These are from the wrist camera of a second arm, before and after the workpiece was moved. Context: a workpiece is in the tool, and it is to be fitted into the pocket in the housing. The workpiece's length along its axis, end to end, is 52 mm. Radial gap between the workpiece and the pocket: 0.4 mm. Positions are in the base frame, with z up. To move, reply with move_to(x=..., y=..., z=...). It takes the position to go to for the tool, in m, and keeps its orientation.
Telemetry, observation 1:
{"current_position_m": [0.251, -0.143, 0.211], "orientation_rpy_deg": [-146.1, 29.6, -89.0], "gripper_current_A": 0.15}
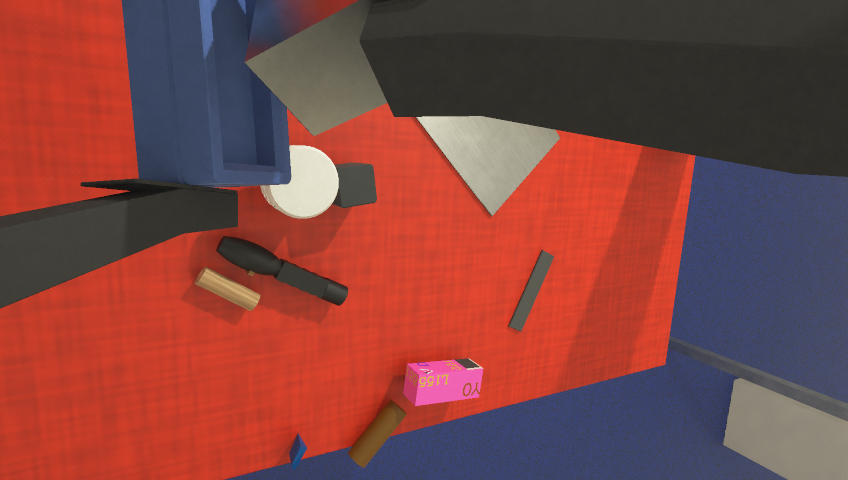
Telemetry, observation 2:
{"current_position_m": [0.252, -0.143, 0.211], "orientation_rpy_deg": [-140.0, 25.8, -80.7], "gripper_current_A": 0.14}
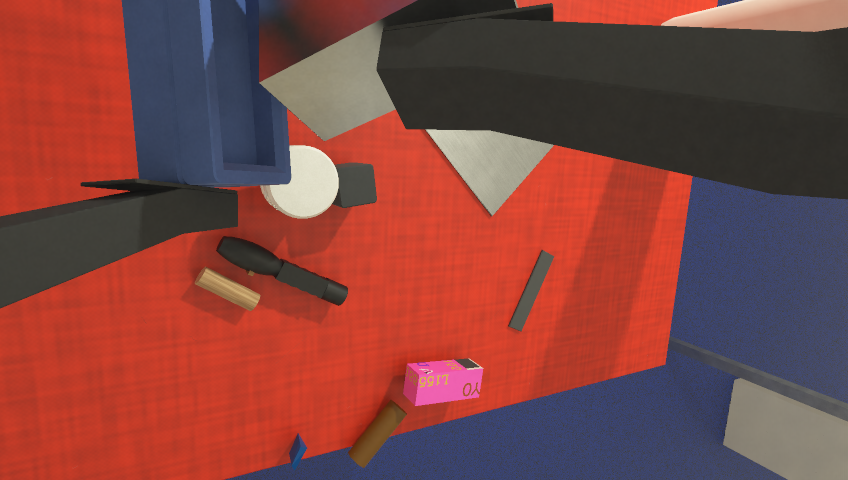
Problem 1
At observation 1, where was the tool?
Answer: [0.251, -0.143, 0.211]
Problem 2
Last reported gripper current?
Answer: 0.14 A
